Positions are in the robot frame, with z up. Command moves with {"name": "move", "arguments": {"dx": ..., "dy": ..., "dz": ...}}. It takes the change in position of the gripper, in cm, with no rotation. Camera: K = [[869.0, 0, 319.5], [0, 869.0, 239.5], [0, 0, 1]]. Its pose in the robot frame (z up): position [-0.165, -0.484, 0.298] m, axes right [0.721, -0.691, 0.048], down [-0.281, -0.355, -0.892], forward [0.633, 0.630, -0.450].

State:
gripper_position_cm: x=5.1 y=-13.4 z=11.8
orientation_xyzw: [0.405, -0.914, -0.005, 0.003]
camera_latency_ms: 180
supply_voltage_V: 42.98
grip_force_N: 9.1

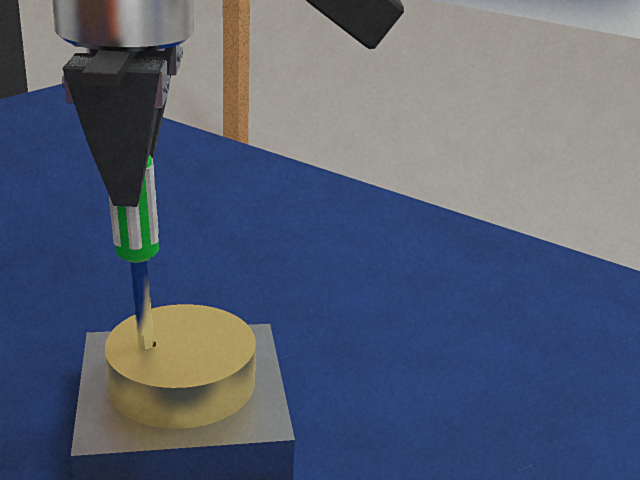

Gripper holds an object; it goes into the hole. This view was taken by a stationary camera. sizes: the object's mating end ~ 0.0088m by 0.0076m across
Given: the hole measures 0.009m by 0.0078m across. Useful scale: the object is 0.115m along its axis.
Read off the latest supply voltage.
42.98 V
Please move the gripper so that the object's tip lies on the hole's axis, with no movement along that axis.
{"name": "move", "arguments": {"dx": 0.2, "dy": 0.1, "dz": 0.0}}
